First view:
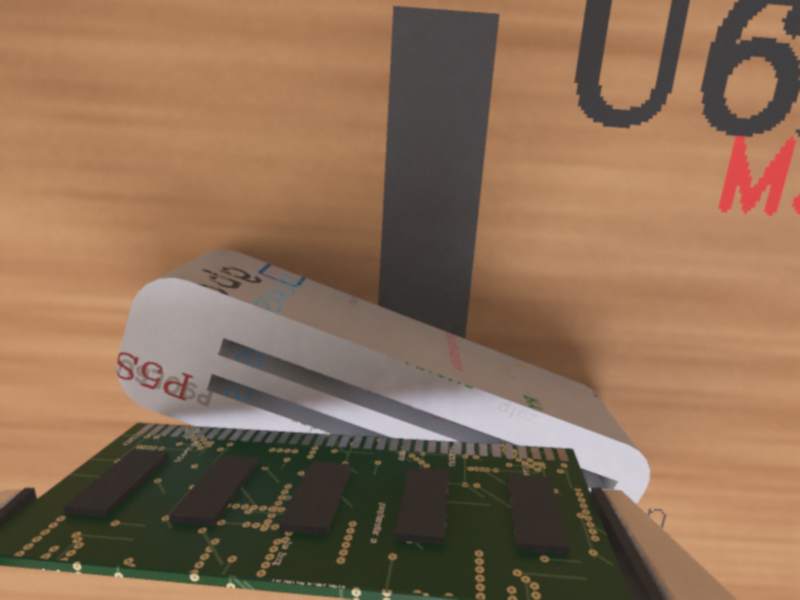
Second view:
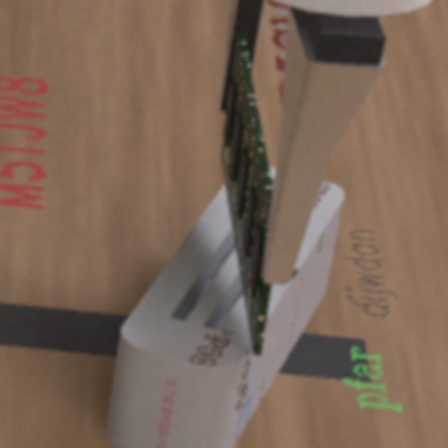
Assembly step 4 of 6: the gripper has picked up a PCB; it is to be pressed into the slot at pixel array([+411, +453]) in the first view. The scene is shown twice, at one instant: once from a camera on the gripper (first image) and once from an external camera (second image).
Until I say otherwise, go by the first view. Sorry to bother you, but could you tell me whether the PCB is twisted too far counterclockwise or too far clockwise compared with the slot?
Counterclockwise
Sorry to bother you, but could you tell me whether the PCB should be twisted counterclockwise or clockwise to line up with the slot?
Clockwise
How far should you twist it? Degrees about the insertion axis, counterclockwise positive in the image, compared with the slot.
-22
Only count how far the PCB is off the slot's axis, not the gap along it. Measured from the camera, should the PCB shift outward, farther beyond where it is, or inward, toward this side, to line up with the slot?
Outward
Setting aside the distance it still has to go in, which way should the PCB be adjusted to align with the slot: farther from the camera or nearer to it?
Farther
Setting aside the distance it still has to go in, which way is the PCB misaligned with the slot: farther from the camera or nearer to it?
Nearer
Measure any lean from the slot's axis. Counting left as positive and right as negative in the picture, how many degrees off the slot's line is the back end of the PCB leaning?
7°
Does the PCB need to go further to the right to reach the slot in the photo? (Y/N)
Y
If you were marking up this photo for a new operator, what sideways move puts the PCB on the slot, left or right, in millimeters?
Right, 11.4 mm
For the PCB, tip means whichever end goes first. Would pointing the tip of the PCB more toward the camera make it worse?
No
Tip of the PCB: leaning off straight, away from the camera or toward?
Away
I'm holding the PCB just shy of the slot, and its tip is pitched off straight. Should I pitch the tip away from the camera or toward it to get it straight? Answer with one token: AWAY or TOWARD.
TOWARD
